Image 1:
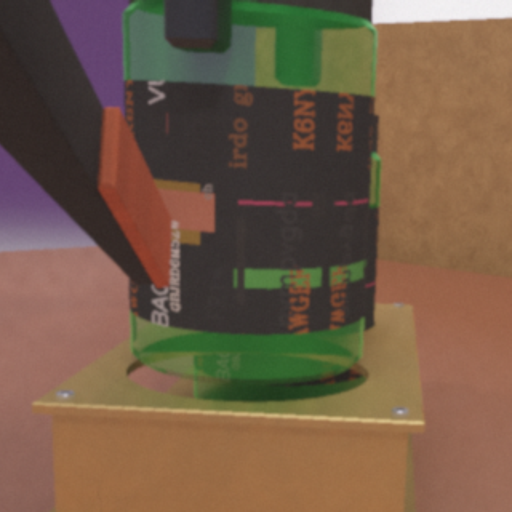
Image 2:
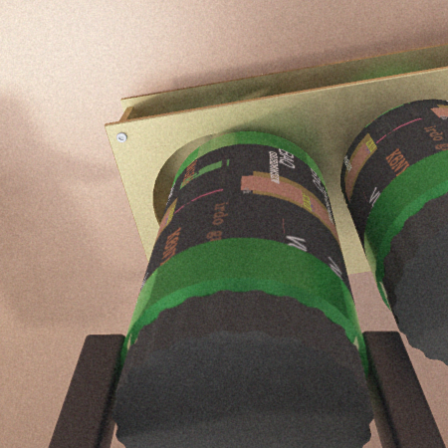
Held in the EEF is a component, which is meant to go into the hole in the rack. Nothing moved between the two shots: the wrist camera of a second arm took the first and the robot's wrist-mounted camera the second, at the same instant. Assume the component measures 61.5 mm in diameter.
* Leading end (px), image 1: (249, 354)
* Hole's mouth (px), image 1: (250, 370)
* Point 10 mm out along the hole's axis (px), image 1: (250, 332)
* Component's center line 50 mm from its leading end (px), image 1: (251, 165)
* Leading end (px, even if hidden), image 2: (249, 200)
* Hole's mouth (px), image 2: (230, 203)
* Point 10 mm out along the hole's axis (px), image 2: (229, 217)
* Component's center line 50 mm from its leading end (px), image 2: (246, 284)
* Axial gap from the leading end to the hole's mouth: 0.002 m
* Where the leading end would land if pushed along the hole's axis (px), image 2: (249, 197)
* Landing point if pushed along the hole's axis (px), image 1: (248, 363)

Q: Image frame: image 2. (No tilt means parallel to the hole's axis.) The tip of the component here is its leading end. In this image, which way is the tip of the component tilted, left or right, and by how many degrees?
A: Right, 2 degrees

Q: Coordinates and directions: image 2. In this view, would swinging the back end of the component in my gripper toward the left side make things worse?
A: Yes

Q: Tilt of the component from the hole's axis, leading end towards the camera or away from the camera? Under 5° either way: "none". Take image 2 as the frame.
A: none

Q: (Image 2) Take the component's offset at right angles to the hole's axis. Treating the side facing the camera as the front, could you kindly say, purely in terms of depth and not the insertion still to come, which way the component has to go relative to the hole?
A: Toward the back

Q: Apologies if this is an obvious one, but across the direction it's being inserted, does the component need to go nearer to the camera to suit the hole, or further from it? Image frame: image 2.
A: further
